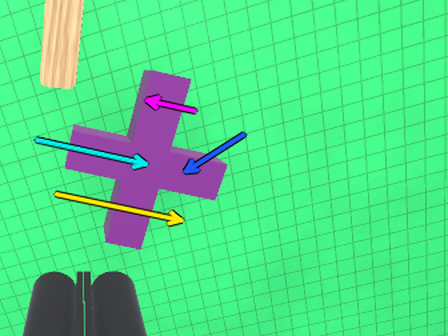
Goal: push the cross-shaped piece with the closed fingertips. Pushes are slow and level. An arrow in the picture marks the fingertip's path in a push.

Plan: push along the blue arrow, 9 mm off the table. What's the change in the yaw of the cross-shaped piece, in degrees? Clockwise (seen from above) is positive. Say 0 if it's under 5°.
25
